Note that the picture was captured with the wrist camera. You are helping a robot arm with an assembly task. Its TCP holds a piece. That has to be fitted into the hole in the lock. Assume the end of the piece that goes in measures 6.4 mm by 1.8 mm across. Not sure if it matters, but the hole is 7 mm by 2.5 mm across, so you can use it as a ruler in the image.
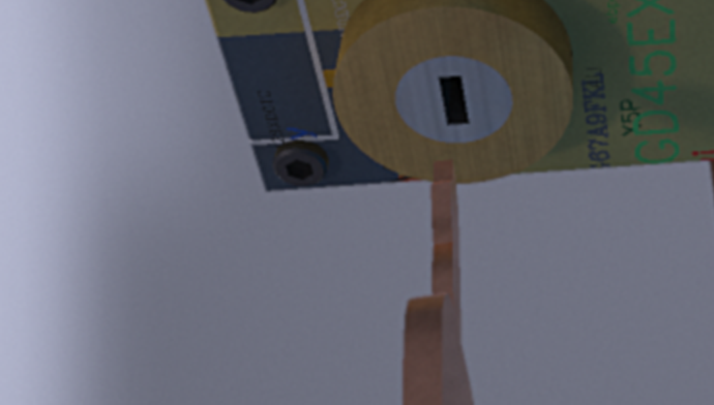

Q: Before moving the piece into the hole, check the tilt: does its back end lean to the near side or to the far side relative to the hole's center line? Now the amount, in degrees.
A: near side, 1°
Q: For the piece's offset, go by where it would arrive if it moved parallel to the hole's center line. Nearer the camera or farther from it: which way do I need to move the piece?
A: Farther from it.
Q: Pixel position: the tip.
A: (444, 167)
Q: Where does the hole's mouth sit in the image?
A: (454, 100)
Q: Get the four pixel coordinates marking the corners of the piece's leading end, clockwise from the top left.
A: (433, 161), (452, 159), (455, 173), (436, 175)
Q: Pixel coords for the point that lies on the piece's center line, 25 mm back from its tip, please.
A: (446, 376)
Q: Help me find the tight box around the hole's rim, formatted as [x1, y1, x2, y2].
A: [438, 74, 469, 125]
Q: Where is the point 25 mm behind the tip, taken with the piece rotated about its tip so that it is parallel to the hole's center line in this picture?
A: (424, 379)
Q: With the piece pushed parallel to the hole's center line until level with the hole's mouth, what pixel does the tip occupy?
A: (451, 88)
